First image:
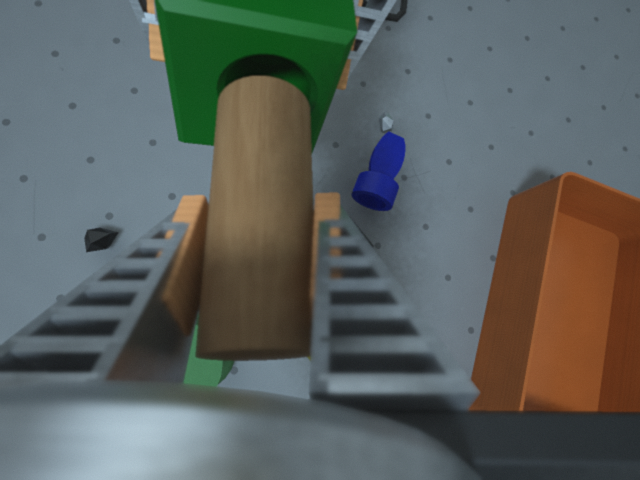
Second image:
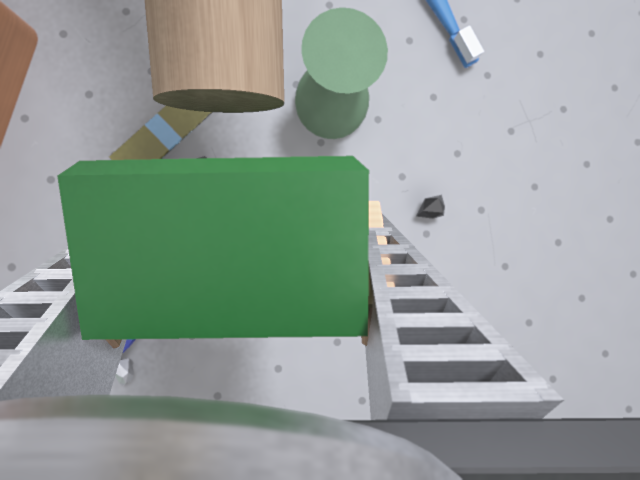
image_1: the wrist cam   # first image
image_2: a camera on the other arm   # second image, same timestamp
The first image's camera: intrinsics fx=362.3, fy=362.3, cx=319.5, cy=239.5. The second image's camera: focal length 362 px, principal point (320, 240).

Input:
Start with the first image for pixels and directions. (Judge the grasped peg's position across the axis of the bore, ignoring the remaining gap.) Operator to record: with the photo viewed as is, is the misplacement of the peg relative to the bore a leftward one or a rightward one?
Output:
Leftward

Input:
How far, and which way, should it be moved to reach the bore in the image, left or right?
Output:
0.9 mm right

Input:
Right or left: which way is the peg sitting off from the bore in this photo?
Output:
left

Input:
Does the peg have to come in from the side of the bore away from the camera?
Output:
No
